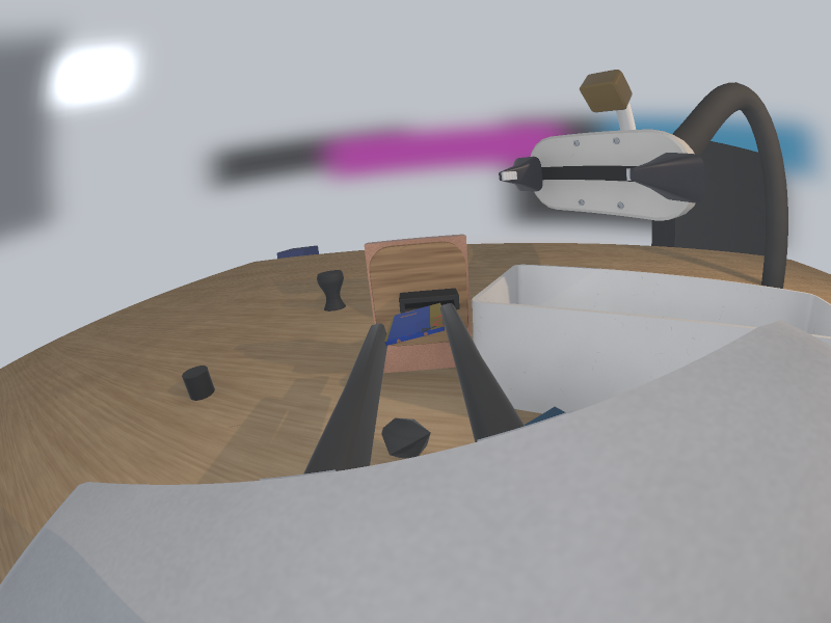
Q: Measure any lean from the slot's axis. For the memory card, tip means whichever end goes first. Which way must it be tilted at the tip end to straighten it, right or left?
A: left
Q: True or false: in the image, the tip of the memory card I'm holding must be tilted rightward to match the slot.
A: False
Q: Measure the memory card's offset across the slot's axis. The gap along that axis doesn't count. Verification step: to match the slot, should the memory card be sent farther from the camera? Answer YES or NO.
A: NO
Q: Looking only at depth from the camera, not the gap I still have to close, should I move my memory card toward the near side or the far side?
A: Toward the near side.
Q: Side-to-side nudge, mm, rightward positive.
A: 6 mm
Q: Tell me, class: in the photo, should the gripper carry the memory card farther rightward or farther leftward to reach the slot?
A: It should carry it farther rightward.
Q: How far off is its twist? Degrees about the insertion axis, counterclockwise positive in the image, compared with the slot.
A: +11.3
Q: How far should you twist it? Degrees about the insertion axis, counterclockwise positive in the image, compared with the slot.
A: -11.3
